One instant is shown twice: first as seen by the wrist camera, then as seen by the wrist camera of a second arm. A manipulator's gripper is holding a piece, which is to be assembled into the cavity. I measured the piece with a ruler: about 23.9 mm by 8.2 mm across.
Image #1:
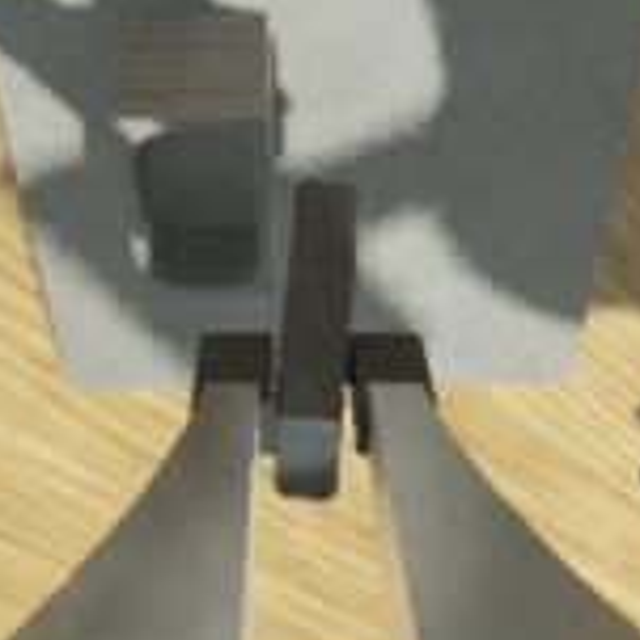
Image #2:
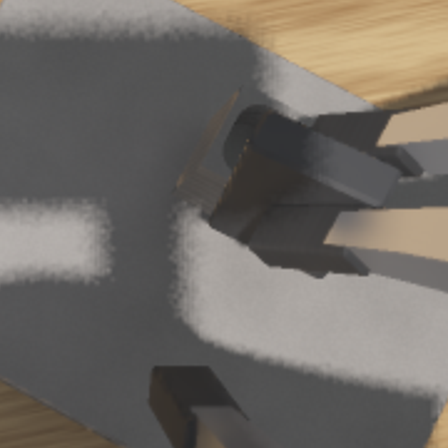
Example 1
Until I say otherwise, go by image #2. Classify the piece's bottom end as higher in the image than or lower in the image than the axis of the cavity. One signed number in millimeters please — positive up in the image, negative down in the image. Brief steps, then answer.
Leading end at [271, 237], cavity at [302, 165]
Gap along the axis ≈ 3.5 mm
Pushed straight in, it lands at [265, 241]
Its miss has a component of 75.8 px down in the image
Scale that way ≈ 4.95 px/mm
Offset = 75.8 / 4.95 = 15.3 mm
Answer: -15.3
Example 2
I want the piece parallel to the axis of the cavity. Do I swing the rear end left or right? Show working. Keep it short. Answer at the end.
Leading end at [271, 237]
30 mm back along its center line: [317, 168]
If it were straight, that would be at [338, 196]
The difference has a component of 18.1 px left
At about 5.99 px/mm, that's 18.1 / 5.99 = 3.0 mm
Its rear end leans asin(3.0 / 30) = 6° that way, so its leading end points right
Answer: right
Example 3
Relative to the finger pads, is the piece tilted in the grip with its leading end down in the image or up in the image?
down
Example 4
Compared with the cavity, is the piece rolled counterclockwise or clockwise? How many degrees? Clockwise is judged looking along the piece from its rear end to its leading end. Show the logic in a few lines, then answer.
Across its leading end, its midline runs from [217, 211] to [326, 263]
Matched to the cavity, that would run from [217, 213] to [327, 262]
So it's rolled about 1° clockwise
Answer: 1° clockwise
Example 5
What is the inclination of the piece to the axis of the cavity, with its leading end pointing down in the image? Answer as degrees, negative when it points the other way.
10
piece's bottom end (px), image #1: [327, 230]
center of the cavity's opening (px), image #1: [199, 214]
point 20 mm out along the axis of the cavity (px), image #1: [192, 328]
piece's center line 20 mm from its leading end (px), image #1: [315, 361]
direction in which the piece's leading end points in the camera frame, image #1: [0.09, -0.86, 0.51]
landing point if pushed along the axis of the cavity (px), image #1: [327, 211]
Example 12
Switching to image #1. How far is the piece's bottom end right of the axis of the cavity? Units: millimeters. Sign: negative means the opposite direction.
17.4
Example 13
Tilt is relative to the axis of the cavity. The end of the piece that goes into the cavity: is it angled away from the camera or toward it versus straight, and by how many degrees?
Toward the camera, 10°
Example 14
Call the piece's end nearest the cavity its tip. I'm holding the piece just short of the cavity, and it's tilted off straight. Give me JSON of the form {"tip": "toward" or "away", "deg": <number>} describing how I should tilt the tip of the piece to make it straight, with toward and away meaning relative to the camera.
{"tip": "away", "deg": 10}
